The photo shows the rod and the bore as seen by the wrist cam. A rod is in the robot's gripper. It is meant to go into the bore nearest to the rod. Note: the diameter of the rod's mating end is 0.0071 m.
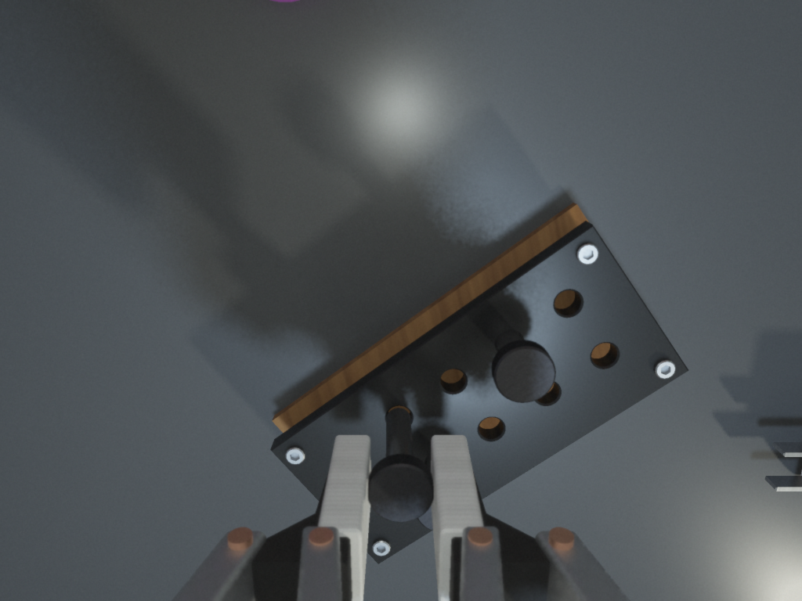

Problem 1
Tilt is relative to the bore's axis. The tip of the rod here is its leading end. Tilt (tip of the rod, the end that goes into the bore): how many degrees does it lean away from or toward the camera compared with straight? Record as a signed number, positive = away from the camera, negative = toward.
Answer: 2°
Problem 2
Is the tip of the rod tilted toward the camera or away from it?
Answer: away
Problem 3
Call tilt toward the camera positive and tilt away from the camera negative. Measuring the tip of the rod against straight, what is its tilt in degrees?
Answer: -2°
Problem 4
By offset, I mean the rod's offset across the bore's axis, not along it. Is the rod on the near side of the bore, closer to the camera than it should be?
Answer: Yes
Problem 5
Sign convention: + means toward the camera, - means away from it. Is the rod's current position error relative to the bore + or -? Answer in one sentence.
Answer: The error is +.
